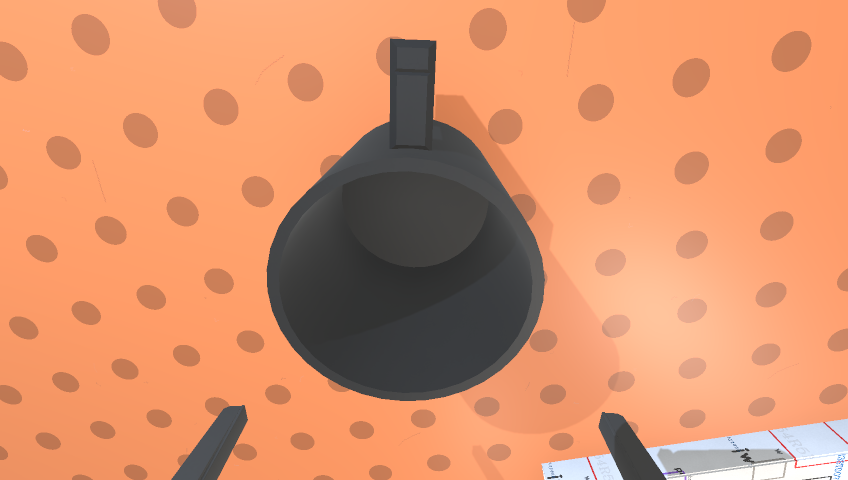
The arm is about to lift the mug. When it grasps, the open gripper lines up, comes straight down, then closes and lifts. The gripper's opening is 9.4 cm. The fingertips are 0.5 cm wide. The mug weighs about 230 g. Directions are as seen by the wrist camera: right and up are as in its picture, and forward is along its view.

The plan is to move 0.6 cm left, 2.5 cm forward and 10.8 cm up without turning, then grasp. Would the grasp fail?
No

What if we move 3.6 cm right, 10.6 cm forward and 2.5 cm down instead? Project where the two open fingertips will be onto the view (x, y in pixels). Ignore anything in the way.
(401, 373) and (578, 376)

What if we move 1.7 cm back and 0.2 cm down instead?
(213, 453) and (632, 461)
